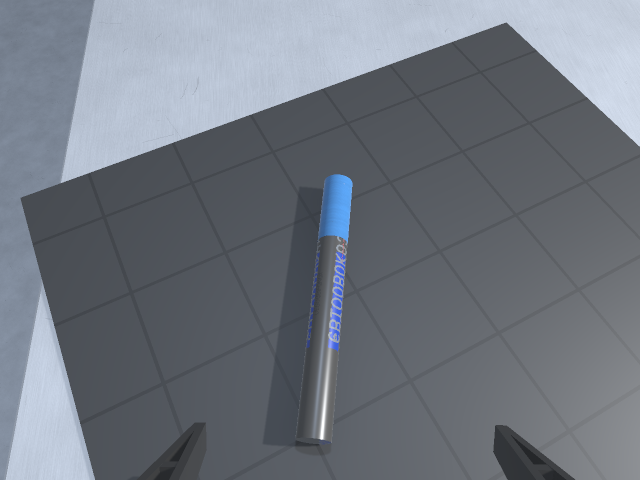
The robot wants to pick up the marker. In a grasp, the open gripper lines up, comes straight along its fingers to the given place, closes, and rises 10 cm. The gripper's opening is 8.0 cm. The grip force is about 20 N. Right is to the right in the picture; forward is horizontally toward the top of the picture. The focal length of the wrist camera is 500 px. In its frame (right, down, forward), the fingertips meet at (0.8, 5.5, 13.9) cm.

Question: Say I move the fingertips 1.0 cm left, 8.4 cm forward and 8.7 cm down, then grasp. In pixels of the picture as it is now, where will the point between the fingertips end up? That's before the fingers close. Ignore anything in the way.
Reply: (315, 289)

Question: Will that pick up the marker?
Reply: Yes

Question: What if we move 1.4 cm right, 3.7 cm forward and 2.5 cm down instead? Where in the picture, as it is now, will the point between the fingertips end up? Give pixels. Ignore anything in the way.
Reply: (380, 339)

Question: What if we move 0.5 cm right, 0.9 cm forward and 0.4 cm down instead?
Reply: (365, 406)

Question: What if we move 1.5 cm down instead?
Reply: (347, 444)

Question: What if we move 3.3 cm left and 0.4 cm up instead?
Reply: (229, 434)

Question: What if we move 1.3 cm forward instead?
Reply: (349, 389)

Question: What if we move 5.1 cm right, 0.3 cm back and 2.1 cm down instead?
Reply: (509, 458)

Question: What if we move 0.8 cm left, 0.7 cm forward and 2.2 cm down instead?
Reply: (321, 425)

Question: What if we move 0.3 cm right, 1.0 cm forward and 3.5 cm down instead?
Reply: (352, 422)
